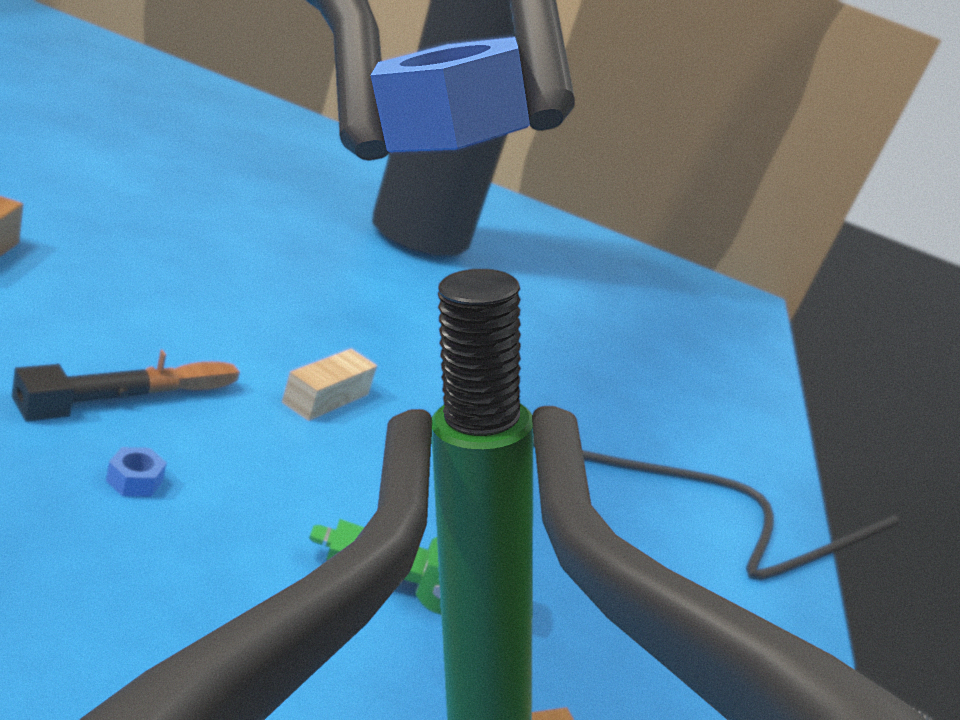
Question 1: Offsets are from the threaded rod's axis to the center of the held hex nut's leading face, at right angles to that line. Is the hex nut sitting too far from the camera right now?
Yes
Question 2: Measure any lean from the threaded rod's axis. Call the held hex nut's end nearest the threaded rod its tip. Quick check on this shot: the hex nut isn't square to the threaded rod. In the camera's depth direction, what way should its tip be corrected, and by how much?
Away from the camera, 3°
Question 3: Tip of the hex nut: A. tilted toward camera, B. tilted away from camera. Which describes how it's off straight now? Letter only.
A
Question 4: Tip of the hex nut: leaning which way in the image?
Right
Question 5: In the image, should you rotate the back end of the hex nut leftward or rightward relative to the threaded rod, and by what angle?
Rightward, 9°
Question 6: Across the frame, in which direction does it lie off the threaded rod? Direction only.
left
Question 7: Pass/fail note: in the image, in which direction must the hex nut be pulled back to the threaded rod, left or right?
Right
